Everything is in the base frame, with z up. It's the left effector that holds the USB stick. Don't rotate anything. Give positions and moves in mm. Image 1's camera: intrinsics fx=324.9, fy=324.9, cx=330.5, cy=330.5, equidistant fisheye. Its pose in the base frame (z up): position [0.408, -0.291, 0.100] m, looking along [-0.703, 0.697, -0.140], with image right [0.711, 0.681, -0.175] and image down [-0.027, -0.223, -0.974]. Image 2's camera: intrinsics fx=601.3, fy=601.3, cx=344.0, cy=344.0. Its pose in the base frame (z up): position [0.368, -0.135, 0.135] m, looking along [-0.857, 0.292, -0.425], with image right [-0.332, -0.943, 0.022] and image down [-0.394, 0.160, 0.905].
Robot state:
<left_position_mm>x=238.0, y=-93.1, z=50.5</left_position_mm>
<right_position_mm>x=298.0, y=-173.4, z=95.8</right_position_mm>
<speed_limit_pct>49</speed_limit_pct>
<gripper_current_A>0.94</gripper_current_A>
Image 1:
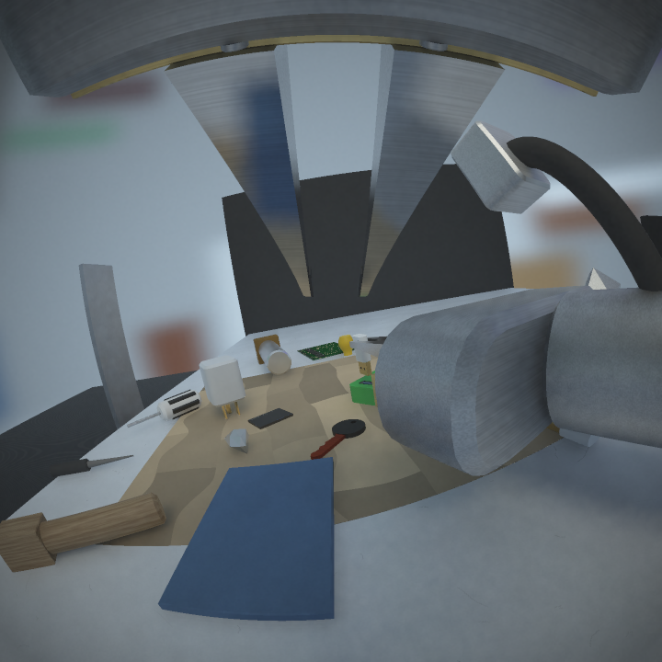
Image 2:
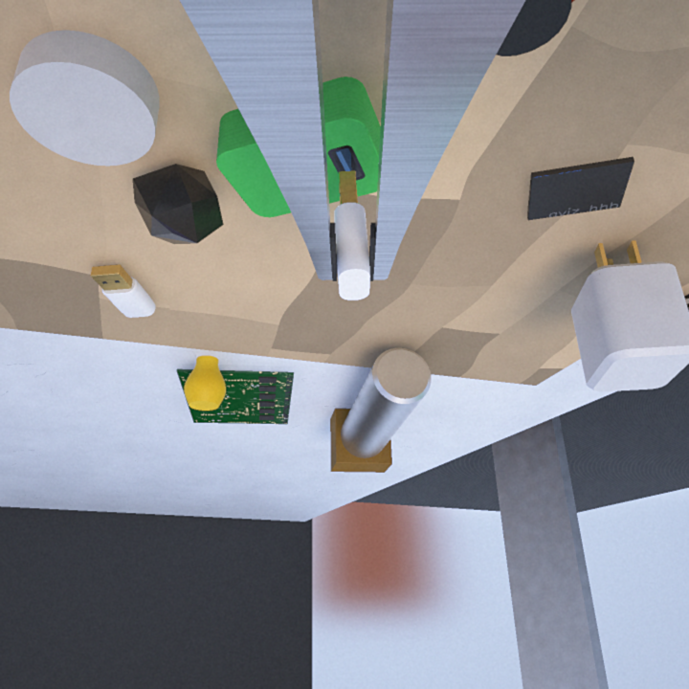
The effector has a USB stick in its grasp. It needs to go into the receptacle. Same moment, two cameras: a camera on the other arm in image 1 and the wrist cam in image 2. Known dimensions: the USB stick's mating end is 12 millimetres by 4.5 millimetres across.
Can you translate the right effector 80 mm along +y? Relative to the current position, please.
x=0.0, y=80.0, z=0.0

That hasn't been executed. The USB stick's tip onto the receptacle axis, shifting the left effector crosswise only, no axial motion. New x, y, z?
x=237.9, y=-93.2, z=50.5

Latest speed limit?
49%
